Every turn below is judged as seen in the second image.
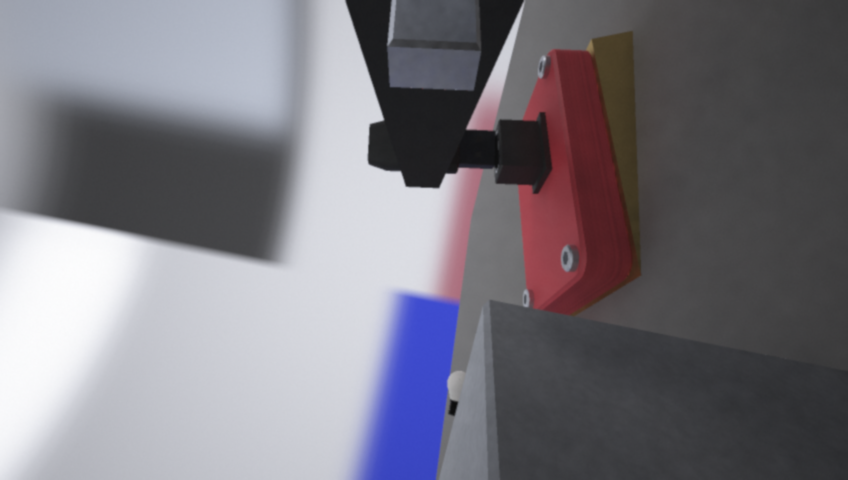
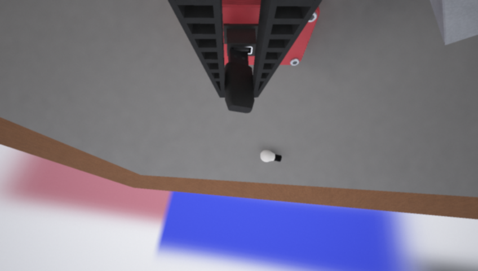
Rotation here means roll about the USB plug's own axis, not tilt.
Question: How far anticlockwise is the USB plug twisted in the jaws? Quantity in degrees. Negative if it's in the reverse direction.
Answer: -17
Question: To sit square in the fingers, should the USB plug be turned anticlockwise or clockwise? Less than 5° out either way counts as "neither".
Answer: Anticlockwise
